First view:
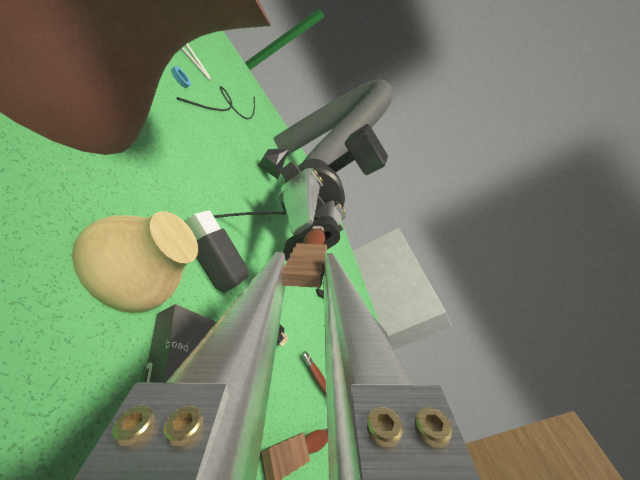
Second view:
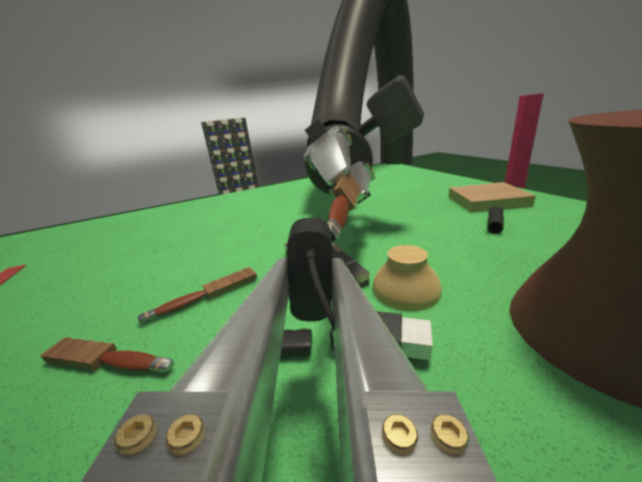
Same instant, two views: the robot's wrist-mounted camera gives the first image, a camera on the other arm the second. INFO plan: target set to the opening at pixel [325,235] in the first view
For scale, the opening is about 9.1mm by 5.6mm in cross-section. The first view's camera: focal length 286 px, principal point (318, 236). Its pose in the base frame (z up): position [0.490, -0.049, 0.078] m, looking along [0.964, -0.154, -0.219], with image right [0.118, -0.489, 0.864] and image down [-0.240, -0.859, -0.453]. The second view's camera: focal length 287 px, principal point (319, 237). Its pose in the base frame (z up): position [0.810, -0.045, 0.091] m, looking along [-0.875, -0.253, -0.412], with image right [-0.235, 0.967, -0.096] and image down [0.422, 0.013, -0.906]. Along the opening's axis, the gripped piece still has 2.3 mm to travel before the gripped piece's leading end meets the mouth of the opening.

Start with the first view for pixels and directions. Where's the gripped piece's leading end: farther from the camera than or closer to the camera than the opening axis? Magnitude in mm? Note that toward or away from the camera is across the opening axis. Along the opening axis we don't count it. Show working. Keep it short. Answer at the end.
The first view: leading end at (317, 228), opening at (325, 235)
The second view: leading end at (330, 236), opening at (311, 236)
Let g be the gap along the axis, d the offset away from the first view's camera, and s the offset to the right in the first view
s ≈ -5.6 mm
In the first view it looks -5.6 mm out along the axis: 0.43 g + 0.9 d + 0.03 s = -5.6
In the second view it looks 0.9 mm out along the axis: 0.42 g - 0.55 d + 0.72 s = 0.9
Solving: g = 2.4 mm, d = -7.2 mm
Final answer: closer, 7.2 mm
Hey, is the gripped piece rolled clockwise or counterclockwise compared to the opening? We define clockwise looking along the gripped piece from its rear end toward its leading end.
clockwise
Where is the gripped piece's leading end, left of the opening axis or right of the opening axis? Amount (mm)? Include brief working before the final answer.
Leading end at (317, 228), opening at (325, 235)
Gap along the axis ≈ 2.3 mm
Pushed straight in, it lands at (317, 227)
Its miss has a component of 7.7 px left
Scale that way ≈ 1.37 px/mm
Offset = 7.7 / 1.37 = 5.6 mm
Final answer: left, 5.6 mm
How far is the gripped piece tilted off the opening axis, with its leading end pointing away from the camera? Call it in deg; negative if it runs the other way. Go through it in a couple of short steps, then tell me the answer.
Leading end at (317, 228)
50 mm back along its center line: (311, 249)
If it were straight, that would be at (318, 265)
The difference has a component of 15.5 px closer to the camera
At about 1.57 px/mm, that's 15.5 / 1.57 = 9.9 mm
Its rear end leans asin(9.9 / 50) = 11° that way, so its leading end points farther from the camera
Final answer: 11
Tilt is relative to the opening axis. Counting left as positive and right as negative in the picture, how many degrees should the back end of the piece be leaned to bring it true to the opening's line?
-4°
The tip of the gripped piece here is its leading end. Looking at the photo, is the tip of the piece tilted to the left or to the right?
To the right.
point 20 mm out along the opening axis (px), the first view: (326, 248)
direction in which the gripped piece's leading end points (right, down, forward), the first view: [0.07, -0.25, 0.97]
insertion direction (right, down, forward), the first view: [-0.01, -0.43, 0.90]
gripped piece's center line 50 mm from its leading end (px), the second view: (343, 199)
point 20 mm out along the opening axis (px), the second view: (312, 221)
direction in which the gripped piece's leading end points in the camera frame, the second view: [-0.20, 0.46, -0.87]
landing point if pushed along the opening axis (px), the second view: (330, 238)
